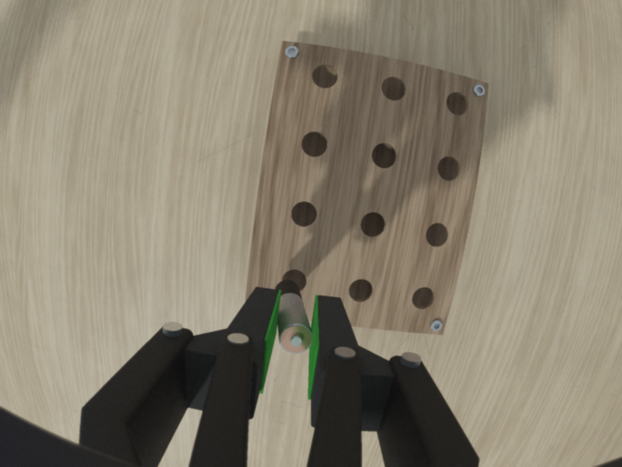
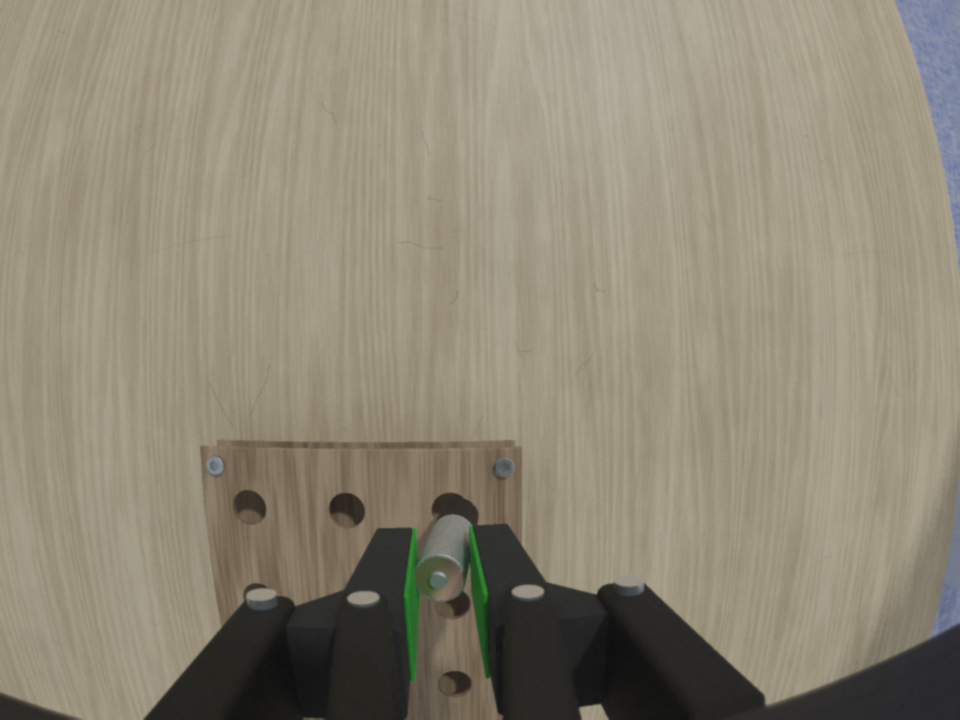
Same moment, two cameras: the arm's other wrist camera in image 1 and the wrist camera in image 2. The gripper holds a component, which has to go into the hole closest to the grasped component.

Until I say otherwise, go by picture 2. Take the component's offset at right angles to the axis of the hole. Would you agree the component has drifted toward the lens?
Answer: Yes
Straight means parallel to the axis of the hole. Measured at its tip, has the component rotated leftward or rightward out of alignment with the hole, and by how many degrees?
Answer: Rightward, 8°
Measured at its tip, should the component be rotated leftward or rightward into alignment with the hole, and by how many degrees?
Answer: Leftward, 8°
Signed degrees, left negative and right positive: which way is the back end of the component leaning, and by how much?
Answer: -8°
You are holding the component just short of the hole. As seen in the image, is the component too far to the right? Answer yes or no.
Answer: Yes
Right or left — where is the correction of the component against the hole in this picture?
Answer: Left
